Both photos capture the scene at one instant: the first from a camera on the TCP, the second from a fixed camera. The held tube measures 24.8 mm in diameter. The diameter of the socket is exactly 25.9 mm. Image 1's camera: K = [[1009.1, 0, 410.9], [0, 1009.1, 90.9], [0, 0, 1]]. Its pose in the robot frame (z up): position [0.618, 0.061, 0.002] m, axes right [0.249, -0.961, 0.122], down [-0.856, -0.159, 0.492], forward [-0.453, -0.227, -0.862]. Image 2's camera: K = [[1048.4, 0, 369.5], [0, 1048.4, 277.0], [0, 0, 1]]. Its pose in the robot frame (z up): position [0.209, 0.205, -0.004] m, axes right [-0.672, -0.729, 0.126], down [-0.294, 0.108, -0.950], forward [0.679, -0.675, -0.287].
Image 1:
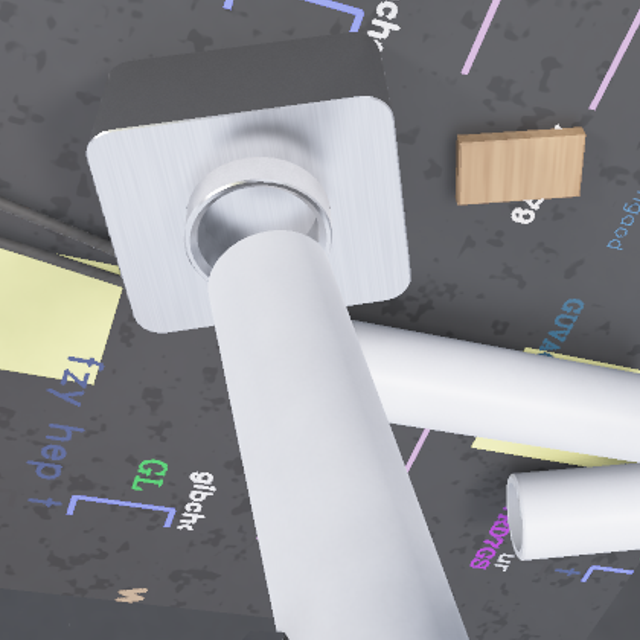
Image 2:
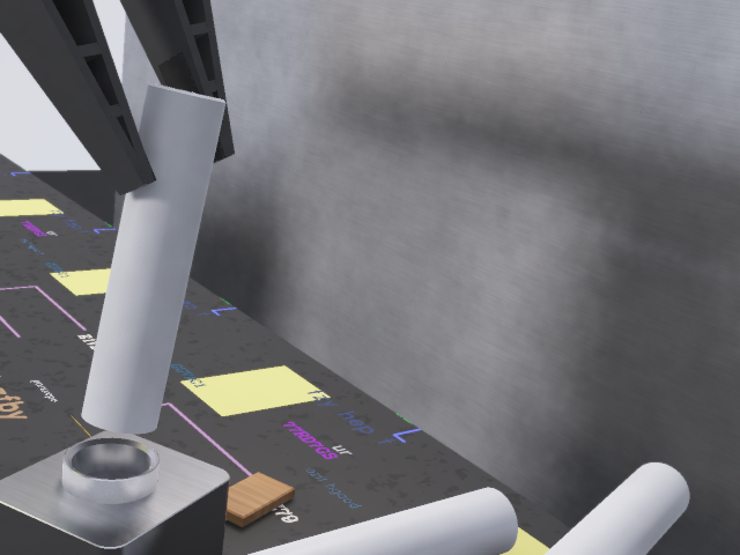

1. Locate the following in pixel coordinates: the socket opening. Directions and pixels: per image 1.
(258, 240)
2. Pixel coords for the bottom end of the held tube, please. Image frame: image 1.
(270, 280)
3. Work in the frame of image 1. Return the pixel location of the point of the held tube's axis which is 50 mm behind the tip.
(326, 479)
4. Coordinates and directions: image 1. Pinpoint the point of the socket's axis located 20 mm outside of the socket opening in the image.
(258, 304)
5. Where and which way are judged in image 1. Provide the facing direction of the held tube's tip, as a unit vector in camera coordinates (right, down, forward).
[-0.30, -0.48, 0.82]
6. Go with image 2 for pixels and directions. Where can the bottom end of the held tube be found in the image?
(119, 420)
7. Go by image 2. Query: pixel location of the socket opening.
(111, 457)
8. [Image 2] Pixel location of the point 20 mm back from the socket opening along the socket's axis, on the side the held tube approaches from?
(115, 402)
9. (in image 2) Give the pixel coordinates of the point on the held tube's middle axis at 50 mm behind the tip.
(149, 274)
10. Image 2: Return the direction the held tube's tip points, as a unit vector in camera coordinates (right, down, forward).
[-0.23, 0.96, 0.14]
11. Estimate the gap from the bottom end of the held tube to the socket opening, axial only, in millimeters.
13 mm
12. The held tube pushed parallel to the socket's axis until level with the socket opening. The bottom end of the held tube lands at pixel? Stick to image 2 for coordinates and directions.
(117, 455)
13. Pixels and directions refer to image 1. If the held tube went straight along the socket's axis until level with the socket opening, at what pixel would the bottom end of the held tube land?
(270, 240)
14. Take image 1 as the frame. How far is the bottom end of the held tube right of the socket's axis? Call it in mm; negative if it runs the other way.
2
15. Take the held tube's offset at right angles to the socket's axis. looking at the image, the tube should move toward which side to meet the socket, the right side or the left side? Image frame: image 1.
the left side
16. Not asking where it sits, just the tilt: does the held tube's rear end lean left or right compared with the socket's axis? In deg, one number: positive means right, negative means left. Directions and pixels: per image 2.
8
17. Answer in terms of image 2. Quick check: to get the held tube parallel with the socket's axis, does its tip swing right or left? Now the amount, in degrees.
right, 8°
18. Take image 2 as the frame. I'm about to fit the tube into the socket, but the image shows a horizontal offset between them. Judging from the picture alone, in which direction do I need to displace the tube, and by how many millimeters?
Left, 2 mm.
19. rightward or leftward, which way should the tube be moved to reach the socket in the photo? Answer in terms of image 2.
leftward
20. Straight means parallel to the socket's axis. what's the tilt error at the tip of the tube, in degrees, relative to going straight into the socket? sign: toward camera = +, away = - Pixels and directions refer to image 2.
+7°
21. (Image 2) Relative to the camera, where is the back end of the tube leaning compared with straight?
Away from the camera
